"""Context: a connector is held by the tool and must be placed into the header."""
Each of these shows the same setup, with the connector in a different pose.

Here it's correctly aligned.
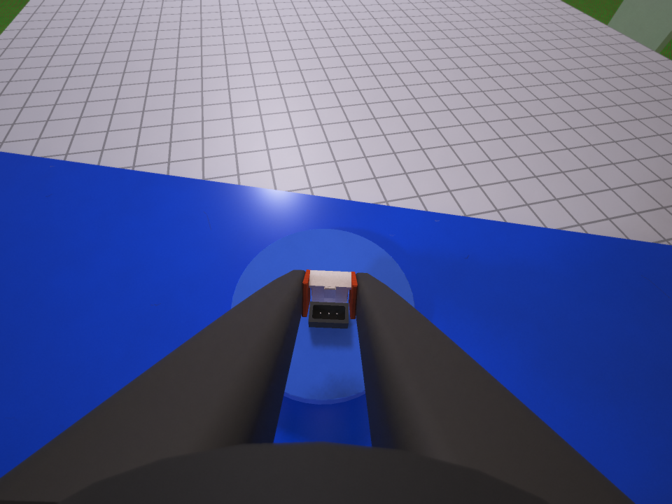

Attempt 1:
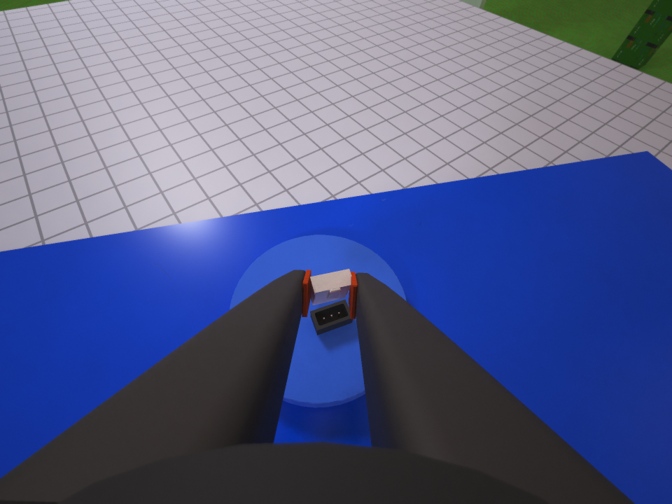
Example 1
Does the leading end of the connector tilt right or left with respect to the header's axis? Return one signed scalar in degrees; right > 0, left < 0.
-7.2
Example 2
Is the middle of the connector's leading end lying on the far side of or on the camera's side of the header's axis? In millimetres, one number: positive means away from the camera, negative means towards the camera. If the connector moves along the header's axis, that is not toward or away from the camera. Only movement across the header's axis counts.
-0.9
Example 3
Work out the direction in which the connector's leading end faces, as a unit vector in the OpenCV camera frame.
[-0.16, 0.51, 0.85]

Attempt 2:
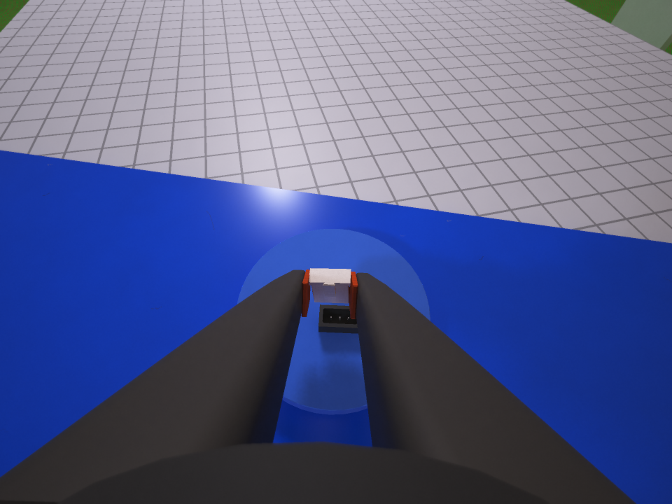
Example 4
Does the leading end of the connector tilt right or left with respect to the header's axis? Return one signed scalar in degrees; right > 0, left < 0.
5.8
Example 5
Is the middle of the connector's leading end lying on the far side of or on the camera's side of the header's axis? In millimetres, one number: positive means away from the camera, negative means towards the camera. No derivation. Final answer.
3.8
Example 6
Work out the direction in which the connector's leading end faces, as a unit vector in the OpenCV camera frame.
[0.05, 0.67, 0.74]

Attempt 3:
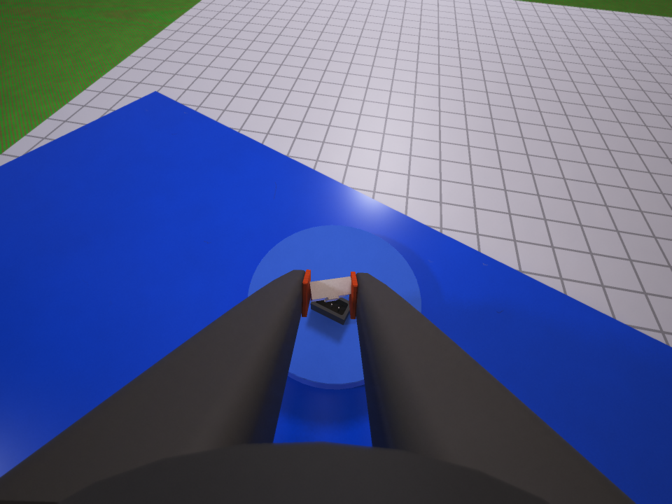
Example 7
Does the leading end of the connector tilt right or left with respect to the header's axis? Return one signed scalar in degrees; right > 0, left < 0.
-7.8
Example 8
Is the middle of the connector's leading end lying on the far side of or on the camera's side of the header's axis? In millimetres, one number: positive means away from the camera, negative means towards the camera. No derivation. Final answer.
-5.7
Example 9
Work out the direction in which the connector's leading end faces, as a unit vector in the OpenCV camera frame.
[-0.16, 0.25, 0.95]

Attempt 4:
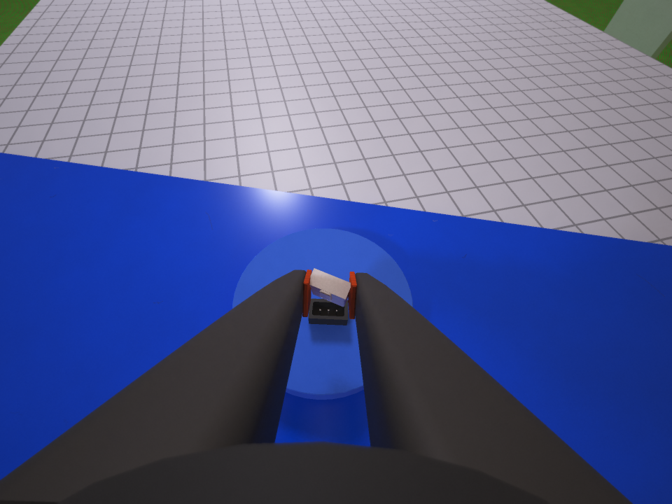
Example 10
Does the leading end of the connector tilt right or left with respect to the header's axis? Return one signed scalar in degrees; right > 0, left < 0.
2.9
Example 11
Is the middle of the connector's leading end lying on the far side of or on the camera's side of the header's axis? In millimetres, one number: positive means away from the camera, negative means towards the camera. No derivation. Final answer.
-1.7
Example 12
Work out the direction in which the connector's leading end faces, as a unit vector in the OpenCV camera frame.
[0.02, 0.41, 0.91]

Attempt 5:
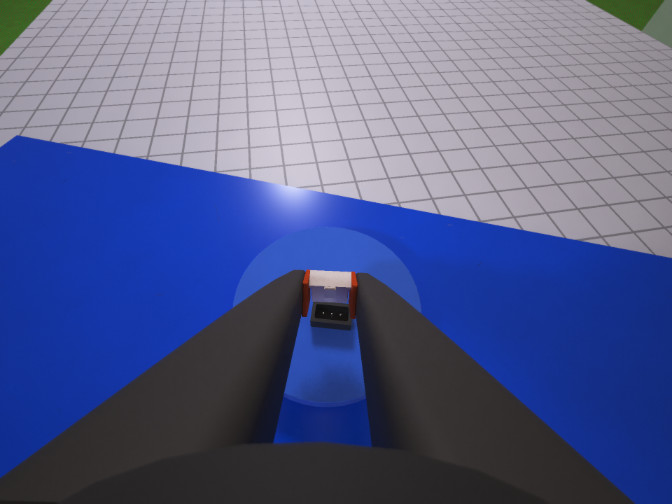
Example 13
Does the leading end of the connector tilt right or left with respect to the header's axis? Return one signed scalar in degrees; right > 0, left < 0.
0.0
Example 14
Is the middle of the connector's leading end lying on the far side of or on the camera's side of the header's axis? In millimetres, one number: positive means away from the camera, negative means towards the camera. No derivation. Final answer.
1.8
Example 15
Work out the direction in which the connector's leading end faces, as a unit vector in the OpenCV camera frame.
[-0.04, 0.57, 0.82]
